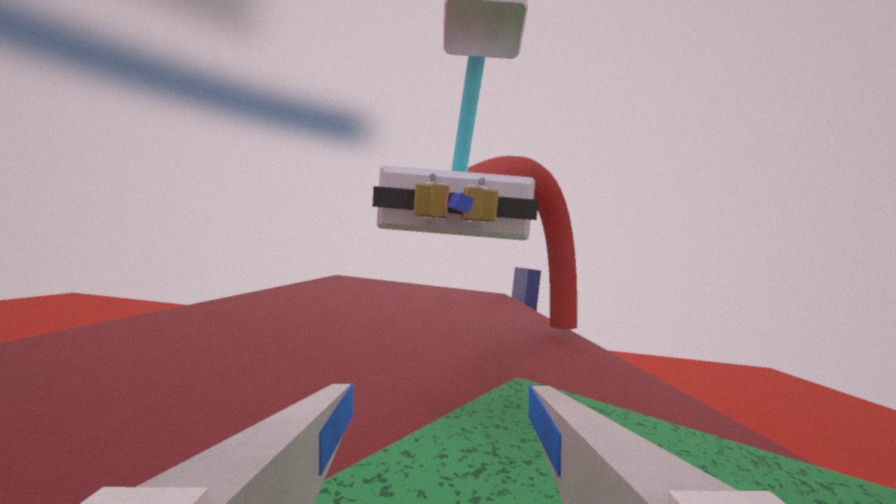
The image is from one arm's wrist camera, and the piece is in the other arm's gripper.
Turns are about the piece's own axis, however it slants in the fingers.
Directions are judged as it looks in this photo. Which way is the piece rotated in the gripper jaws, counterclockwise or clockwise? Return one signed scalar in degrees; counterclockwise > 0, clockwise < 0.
-17
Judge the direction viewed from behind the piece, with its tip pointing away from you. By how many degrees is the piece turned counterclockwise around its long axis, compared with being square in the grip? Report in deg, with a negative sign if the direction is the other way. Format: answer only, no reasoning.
17
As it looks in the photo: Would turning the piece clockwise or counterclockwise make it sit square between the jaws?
counterclockwise
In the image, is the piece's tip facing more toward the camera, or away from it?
toward
